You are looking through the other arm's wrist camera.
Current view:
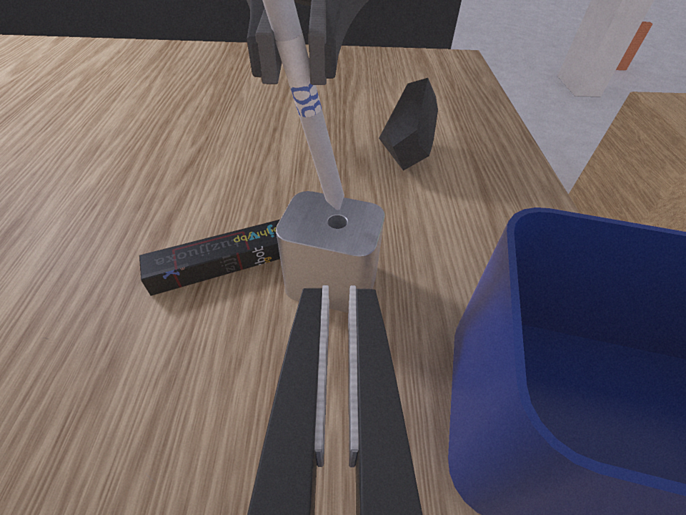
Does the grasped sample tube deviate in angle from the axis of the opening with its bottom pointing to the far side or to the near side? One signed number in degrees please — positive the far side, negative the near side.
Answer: 4
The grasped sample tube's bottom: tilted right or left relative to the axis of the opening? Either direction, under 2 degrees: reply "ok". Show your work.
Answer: Bottom at (338, 208)
50 mm back along its center line: (309, 109)
If it were straight, that would be at (339, 101)
The difference has a component of 30.0 px left
At about 2.87 px/mm, that's 30.0 / 2.87 = 10.5 mm
Its upper end leans asin(10.5 / 50) = 12° that way, so its bottom points right
Answer: Right
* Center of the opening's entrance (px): (337, 221)
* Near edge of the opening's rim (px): (337, 228)
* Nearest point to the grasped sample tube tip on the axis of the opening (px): (337, 208)
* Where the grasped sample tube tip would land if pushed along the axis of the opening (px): (337, 221)
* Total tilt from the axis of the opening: 13 degrees
